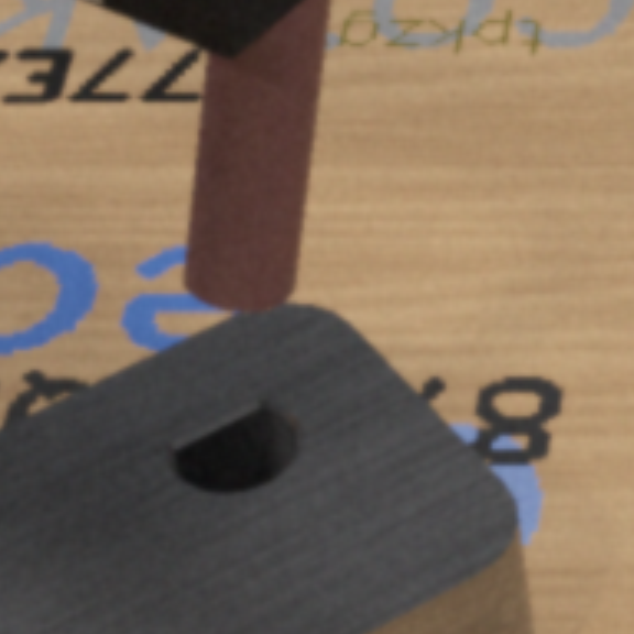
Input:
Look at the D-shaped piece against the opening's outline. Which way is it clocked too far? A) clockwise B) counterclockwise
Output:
B

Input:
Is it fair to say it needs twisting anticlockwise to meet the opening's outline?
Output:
No

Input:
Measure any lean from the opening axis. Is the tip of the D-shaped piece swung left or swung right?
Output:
It's swung left.

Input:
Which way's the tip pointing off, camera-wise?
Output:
Toward the camera.

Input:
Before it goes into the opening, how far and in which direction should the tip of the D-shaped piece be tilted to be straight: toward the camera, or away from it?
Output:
4° away from the camera

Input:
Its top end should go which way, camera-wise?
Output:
Toward the camera.

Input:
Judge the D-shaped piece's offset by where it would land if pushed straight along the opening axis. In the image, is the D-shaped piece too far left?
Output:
No

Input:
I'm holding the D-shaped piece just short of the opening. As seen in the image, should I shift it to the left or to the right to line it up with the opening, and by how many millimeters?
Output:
To the left, 2.5 mm

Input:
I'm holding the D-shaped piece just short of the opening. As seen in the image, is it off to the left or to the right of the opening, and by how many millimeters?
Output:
To the right, 2.5 mm

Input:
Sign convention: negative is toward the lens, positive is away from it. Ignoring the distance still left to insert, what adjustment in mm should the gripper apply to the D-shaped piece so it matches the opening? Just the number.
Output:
6.0

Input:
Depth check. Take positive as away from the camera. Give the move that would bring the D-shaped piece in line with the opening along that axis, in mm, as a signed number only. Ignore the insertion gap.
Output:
+6.0

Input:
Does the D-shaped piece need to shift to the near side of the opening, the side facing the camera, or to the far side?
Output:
far
